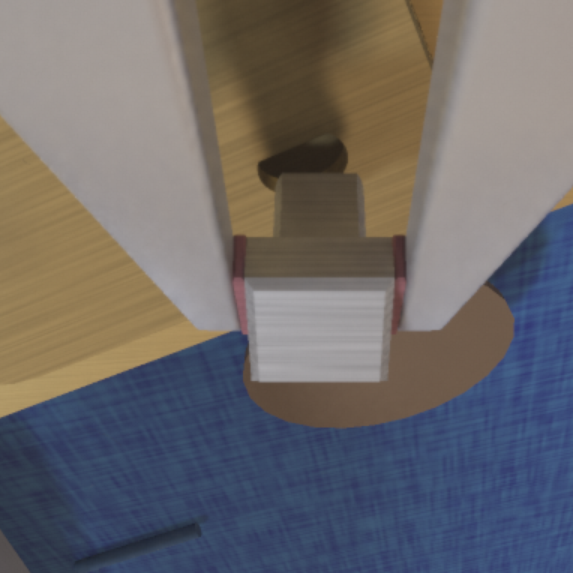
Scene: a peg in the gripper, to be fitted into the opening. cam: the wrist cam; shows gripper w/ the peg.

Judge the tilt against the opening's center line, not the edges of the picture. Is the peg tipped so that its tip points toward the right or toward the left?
Its tip points toward the right.
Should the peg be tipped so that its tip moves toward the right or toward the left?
Its tip should move toward the left.
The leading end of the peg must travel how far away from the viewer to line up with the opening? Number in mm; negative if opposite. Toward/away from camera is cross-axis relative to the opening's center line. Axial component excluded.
-1.1
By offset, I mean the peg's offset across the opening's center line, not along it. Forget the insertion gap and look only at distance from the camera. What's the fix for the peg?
Move it toward the camera.
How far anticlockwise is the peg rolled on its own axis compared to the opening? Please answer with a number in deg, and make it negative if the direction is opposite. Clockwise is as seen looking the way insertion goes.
-22
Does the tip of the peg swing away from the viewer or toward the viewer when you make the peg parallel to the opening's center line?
Toward
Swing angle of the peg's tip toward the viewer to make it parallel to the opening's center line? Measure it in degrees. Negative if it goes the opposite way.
14
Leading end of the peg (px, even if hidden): [319, 191]
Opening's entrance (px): [303, 164]
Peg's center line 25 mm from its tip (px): [319, 326]
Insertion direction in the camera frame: [-0.18, -0.86, 0.48]
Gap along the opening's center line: 4.2 mm
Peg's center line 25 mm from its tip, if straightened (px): [357, 353]
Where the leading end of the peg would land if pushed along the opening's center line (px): [313, 167]
